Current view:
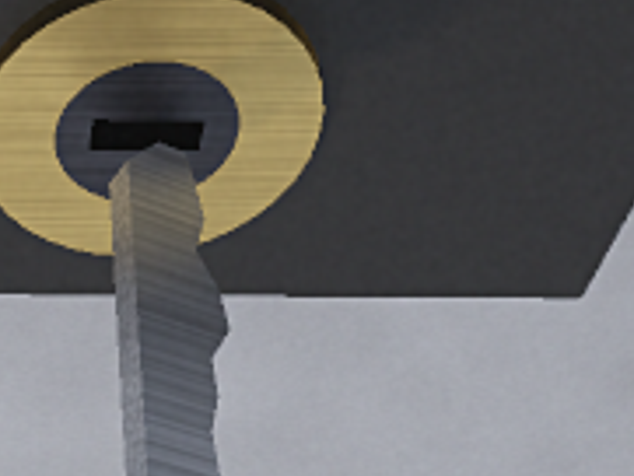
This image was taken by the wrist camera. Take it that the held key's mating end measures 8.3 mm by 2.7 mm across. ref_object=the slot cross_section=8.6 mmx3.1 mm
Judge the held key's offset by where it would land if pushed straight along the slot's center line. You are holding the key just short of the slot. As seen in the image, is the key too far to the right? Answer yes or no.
Yes
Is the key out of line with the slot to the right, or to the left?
right
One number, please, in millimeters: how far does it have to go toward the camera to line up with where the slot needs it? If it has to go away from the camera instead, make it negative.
+1.4 mm
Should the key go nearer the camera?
Yes
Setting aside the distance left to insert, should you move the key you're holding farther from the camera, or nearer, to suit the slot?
Nearer
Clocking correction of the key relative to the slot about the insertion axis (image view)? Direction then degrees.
CCW 24 deg
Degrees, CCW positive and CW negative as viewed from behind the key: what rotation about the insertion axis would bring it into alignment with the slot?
24°
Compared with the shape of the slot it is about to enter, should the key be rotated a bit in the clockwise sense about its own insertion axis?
No
